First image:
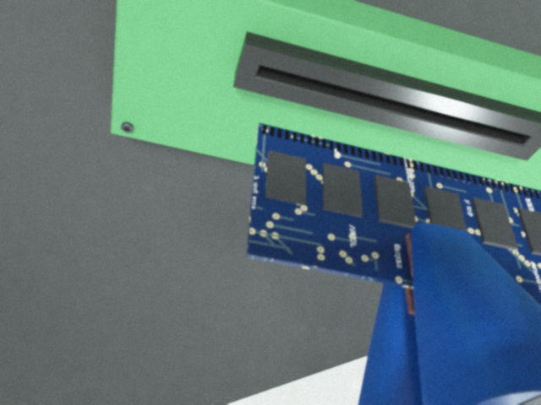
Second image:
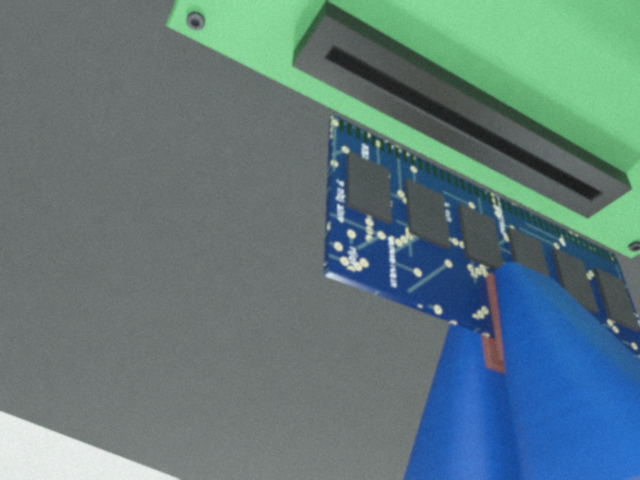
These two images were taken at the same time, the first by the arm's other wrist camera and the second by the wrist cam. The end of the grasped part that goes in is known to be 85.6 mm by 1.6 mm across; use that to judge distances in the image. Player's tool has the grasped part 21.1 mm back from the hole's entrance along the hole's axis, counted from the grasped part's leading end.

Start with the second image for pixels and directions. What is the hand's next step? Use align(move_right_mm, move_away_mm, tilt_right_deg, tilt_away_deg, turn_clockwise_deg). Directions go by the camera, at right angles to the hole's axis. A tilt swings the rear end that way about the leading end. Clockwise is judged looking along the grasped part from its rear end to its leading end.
align(0.1, 0.0, 0, 0, 0)
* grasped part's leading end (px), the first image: [409, 160]
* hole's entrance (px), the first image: [400, 108]
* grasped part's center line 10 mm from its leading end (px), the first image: [414, 188]
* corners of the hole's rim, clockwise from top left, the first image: [259, 66], [531, 137], [523, 145], [256, 77]
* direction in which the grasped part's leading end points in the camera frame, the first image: [0.04, -0.79, 0.61]
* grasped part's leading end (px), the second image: [488, 194]
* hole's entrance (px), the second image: [477, 133]
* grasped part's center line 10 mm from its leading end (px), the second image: [495, 227]
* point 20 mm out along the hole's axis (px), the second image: [488, 190]
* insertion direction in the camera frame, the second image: [0.04, -0.78, 0.62]
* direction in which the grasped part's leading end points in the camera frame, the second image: [0.03, -0.78, 0.63]
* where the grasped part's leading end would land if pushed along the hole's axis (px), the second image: [477, 133]
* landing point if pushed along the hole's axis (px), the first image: [400, 108]
